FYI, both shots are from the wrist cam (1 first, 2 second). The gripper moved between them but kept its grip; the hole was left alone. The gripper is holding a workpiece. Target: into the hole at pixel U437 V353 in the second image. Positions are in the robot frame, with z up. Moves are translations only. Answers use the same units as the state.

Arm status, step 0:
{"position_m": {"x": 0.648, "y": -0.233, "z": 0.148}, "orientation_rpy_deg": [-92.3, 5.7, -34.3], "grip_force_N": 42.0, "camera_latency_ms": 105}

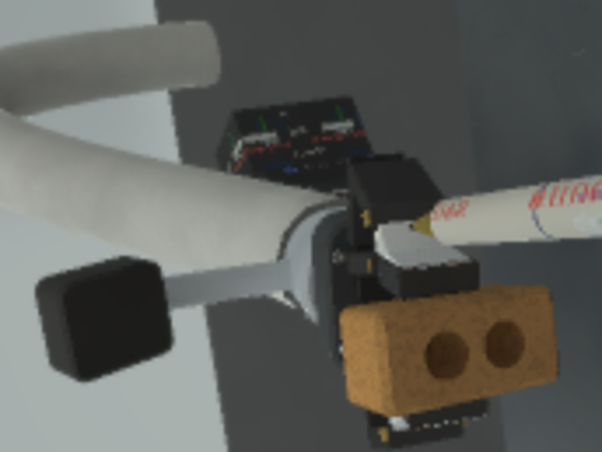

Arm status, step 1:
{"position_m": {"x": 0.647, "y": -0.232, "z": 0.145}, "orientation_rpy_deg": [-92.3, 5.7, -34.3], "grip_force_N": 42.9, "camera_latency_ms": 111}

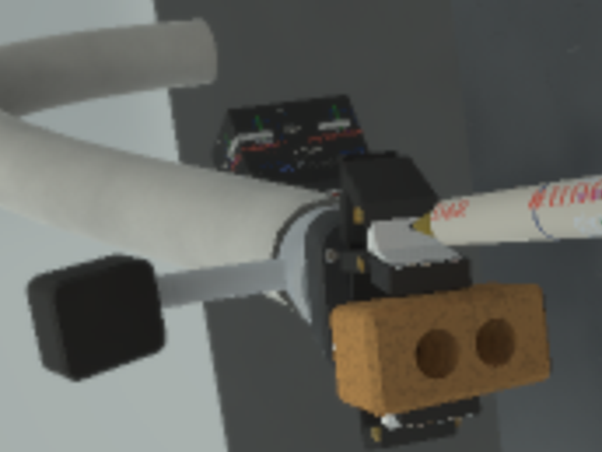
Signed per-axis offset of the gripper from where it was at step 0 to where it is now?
{"x": -0.001, "y": 0.001, "z": -0.003}
